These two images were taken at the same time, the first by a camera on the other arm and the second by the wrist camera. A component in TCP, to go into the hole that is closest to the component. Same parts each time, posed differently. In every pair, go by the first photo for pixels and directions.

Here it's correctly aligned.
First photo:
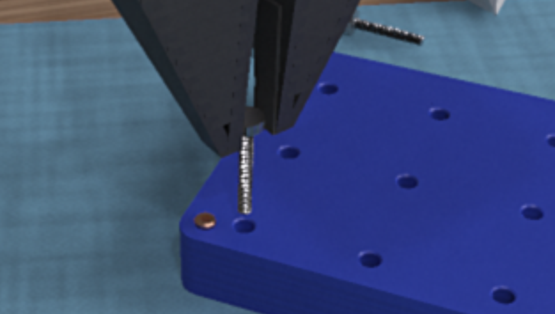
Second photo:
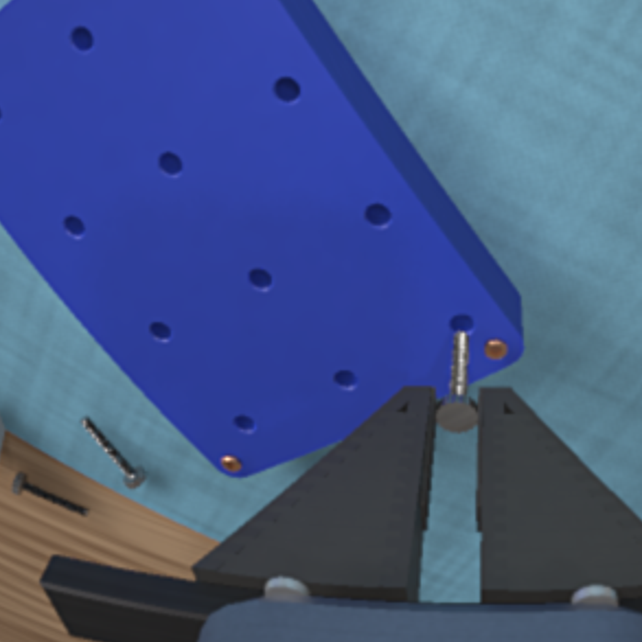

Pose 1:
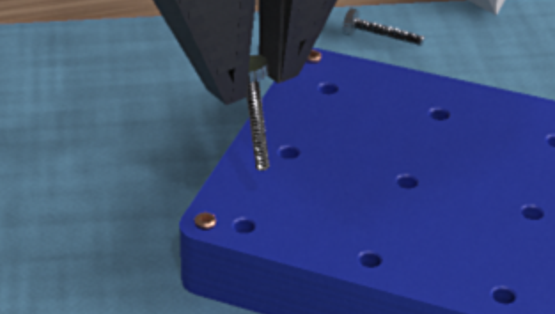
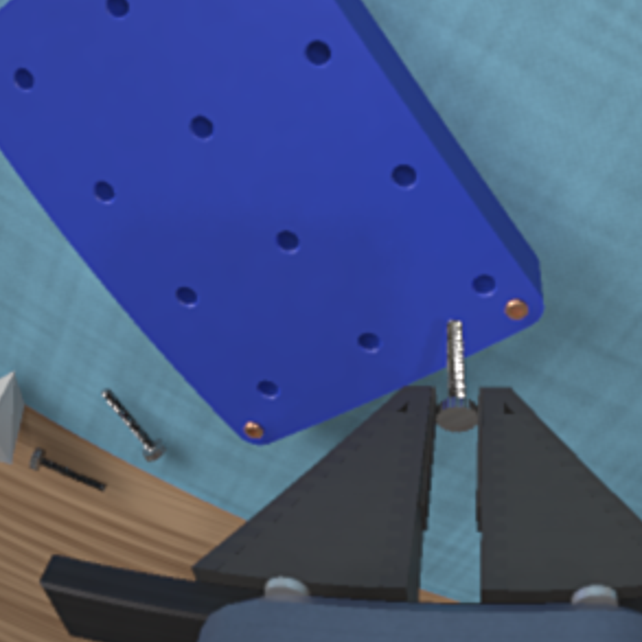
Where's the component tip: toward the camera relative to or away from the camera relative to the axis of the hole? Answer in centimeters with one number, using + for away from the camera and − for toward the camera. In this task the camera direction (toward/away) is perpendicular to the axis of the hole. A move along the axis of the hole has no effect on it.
+0.4
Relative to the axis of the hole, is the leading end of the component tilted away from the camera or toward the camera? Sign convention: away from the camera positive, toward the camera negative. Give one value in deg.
-5
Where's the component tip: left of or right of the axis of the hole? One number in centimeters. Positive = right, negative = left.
+0.3

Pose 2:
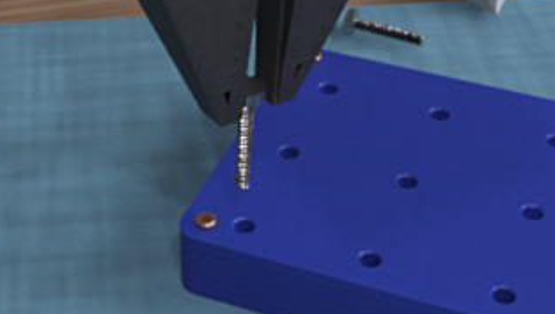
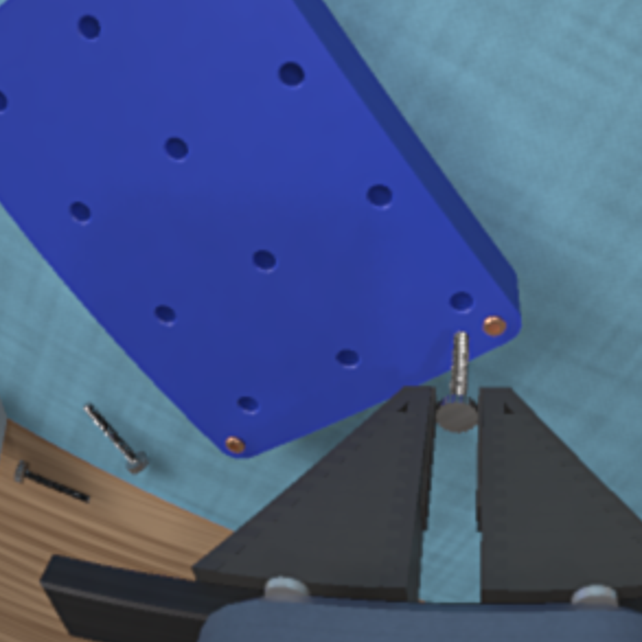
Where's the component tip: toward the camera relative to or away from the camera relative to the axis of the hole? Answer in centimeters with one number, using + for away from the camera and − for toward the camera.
+0.1
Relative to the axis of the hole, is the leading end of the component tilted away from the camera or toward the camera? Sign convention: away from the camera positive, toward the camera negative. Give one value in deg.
0
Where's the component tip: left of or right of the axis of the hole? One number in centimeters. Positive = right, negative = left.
-0.1
